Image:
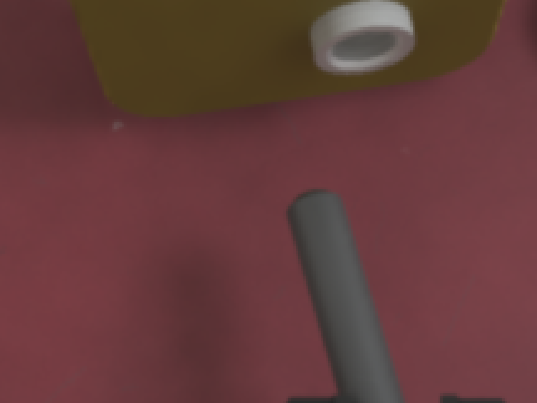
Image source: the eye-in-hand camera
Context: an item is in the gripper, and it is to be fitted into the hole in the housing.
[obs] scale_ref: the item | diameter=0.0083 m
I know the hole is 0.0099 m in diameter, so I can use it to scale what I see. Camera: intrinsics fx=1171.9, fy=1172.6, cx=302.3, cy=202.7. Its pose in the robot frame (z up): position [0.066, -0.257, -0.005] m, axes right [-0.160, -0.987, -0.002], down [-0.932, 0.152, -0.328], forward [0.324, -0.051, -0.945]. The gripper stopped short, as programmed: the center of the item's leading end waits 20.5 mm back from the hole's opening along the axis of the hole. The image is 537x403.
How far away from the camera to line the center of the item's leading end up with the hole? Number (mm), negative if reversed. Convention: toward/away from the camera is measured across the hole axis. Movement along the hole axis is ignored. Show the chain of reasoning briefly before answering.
Leading end at x=311, y=198, hole at x=364, y=50
Gap along the axis ≈ 20.5 mm
Pushed straight in, it lands at x=288, y=69
Its miss has a component of 3.9 px farther from the camera
Scale that way ≈ 2.94 px/mm
Offset = 3.9 / 2.94 = 1.3 mm
=> -1.3
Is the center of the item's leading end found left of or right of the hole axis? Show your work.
Leading end at x=311, y=198, hole at x=364, y=50
Gap along the axis ≈ 20.5 mm
Pushed straight in, it lands at x=288, y=69
Its miss has a component of 77.9 px left
Scale that way ≈ 6.77 px/mm
Offset = 77.9 / 6.77 = 11.5 mm
=> left
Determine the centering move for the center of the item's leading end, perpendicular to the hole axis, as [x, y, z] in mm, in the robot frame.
[0.0, -11.3, 2.5]
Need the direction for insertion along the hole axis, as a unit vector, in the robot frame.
[1.00, 0.00, 0.00]
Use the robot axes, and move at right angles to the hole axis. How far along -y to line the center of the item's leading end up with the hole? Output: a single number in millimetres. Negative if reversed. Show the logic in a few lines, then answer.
Move right ≈ 11.5 mm, along [0.00, -1.00, 0.10]
Move farther from the camera ≈ -1.3 mm, along [0.00, -0.10, -1.00]
y: 11.5 × -1.0 + -1.3 × -0.1 = -11.4 mm
=> +11.4
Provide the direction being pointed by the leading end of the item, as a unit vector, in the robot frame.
[0.99, 0.10, -0.11]
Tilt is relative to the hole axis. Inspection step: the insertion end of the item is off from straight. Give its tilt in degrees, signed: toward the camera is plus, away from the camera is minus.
-6°
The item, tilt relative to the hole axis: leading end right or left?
left
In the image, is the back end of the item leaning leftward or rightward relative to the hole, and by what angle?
Rightward, 6°
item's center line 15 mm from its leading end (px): x=339, y=292
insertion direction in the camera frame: [-0.16, -0.93, 0.32]
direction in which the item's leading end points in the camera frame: [-0.26, -0.87, 0.42]
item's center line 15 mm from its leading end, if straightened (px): x=328, y=298
